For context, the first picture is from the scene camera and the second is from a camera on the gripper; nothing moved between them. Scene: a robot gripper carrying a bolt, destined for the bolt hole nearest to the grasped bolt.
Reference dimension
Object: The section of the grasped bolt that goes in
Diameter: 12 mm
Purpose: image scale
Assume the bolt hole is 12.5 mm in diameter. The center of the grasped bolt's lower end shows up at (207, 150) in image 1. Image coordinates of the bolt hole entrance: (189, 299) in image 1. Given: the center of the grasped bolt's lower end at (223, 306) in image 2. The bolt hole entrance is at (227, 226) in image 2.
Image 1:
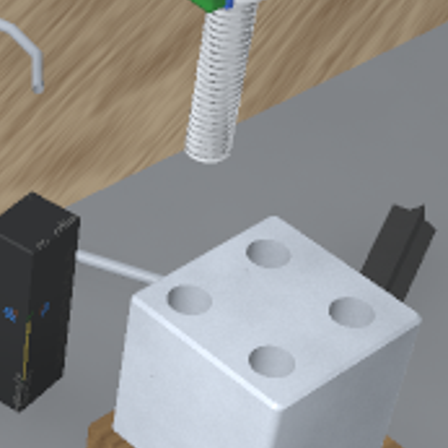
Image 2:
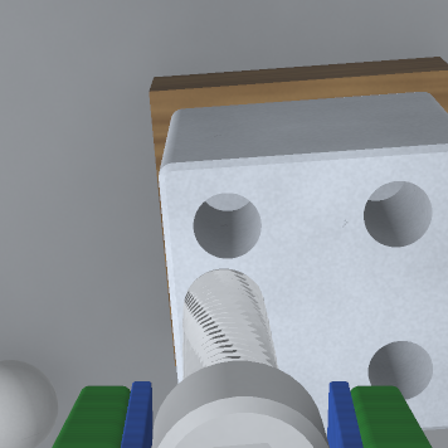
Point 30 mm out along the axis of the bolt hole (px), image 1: (204, 213)
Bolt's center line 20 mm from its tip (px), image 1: (219, 81)
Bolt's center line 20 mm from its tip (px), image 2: (228, 354)
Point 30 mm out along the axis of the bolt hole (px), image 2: (227, 279)
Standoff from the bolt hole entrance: 48.8 mm
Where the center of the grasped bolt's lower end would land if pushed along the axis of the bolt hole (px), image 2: (224, 213)
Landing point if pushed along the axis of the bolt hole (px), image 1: (182, 295)

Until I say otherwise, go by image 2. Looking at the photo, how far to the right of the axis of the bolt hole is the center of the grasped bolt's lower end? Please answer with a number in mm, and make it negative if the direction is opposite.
-0.6

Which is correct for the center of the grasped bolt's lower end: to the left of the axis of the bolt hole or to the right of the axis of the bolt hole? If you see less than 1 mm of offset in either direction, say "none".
none

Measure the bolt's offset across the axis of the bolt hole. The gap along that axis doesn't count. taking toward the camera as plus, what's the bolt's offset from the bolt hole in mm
+2.4 mm

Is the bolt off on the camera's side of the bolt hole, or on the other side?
the camera's side

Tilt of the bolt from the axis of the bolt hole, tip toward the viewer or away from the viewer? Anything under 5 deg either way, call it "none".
none
